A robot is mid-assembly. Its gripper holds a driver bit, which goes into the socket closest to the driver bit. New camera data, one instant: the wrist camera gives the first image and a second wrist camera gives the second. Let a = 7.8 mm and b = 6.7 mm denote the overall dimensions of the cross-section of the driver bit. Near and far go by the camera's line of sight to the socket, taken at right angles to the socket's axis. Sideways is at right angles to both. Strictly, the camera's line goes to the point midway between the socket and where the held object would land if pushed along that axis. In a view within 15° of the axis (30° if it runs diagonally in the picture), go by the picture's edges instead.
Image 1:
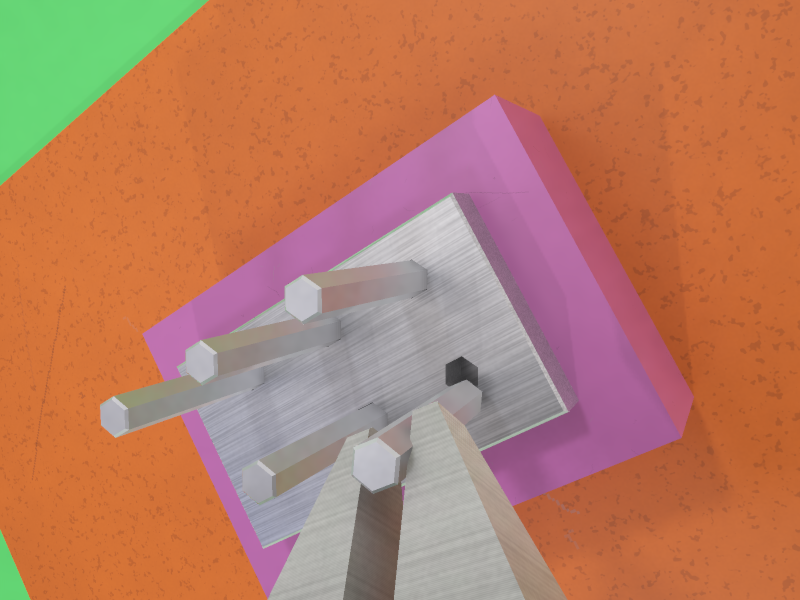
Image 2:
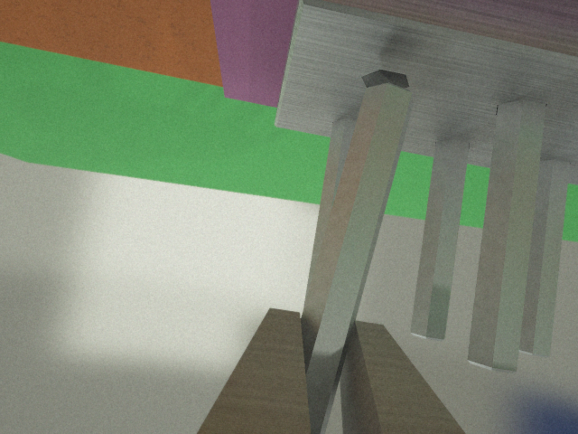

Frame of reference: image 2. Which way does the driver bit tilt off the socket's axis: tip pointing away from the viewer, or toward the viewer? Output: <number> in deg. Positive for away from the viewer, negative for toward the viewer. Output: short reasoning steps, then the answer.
If it were straight, the driver bit would be seen about 65° from end-on
It's seen about 63° from end-on
Its tail end leans 65 - 63 = 2° toward the viewer, so its tip points away from the viewer
Answer: +2

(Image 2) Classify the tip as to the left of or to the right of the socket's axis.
right

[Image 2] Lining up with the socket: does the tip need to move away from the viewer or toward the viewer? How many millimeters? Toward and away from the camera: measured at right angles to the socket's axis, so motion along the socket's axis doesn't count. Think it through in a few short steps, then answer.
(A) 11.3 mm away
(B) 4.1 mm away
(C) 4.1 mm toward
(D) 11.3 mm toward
Image 2: tip at [390, 94], socket at [385, 81]
Image 1: tip at [465, 398], socket at [461, 375]
Let g be the gap along the axis, d the offset away from image 2's camera, and s the offset to the right in image 2
s ≈ 1.1 mm
In image 2 it looks 1.7 mm out along the axis: 0.9 g + 0.44 d = 1.7
In image 1 it looks 4.2 mm across the axis (down is positive): -0.97 d + 0.24 s = 4.2
Solving: g = 3.9 mm, d = -4.1 mm
Answer: B

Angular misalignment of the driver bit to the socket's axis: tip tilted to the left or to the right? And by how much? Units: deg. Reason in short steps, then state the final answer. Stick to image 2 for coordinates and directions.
Tip at [390, 94]
30 mm back along its center line: [337, 288]
If it were straight, that would be at [361, 293]
The difference has a component of 24.7 px to the left
At about 7.12 px/mm, that's 24.7 / 7.12 = 3.5 mm
Its tail end leans asin(3.5 / 30) = 7° that way, so its tip points to the right
Answer: right, 7°
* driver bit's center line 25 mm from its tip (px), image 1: [429, 425]
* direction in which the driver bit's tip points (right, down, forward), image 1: [0.31, -0.06, 0.95]
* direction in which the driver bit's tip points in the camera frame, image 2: [0.28, -0.95, 0.10]
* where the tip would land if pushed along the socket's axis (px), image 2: [394, 69]
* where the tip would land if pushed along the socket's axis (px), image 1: [471, 394]

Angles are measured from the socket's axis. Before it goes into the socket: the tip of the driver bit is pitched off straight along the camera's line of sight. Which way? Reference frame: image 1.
Away from the lens
